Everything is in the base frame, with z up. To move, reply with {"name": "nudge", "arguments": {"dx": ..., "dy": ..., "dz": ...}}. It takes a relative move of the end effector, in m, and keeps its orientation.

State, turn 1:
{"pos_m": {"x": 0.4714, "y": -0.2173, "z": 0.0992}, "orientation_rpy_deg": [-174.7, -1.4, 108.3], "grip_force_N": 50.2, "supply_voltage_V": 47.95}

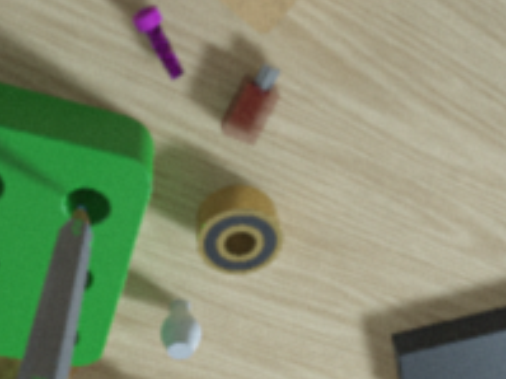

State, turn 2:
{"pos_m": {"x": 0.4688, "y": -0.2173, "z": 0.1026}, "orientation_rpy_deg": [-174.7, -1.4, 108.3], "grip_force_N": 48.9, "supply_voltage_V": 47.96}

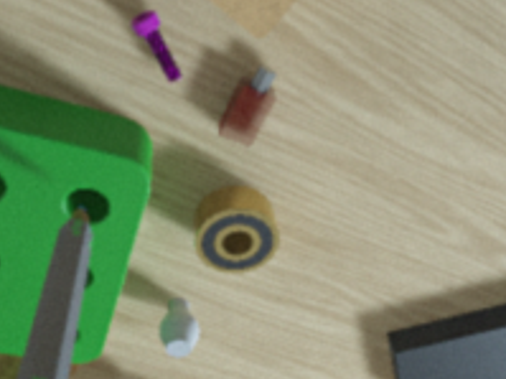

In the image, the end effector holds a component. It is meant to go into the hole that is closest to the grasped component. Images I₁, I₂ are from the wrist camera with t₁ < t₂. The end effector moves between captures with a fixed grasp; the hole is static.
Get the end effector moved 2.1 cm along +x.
{"name": "nudge", "arguments": {"dx": 0.0210, "dy": 0.0000, "dz": 0.0000}}
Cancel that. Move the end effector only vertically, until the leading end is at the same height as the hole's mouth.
{"name": "nudge", "arguments": {"dx": 0.0000, "dy": 0.0000, "dz": -0.0061}}
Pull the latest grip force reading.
48.9 N
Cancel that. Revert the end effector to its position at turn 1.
{"name": "nudge", "arguments": {"dx": 0.0026, "dy": 0.0000, "dz": -0.0034}}
